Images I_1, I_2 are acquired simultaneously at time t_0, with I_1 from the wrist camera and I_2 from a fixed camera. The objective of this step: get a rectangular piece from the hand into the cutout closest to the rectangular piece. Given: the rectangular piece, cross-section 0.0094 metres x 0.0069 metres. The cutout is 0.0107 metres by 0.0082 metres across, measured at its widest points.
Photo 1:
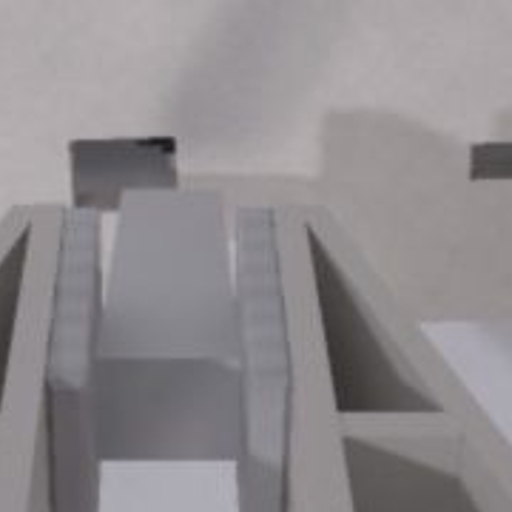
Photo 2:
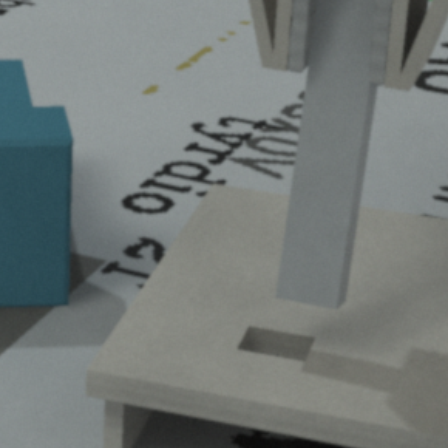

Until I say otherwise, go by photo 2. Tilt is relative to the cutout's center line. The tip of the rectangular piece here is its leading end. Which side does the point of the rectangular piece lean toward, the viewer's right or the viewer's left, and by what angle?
The viewer's left, 3°

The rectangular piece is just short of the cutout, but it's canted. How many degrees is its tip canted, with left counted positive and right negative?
+3°

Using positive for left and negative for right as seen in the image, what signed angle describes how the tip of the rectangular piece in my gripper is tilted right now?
3°

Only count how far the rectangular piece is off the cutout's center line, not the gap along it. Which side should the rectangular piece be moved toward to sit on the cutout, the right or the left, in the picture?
left

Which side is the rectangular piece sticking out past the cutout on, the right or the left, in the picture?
right

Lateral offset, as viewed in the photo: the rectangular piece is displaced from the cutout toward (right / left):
Right

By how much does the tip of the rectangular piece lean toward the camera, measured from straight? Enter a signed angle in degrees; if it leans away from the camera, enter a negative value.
14°

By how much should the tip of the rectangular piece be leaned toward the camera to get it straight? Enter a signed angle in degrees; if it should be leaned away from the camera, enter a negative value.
-14°

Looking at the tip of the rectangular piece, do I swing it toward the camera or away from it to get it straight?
Away

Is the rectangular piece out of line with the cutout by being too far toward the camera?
Yes
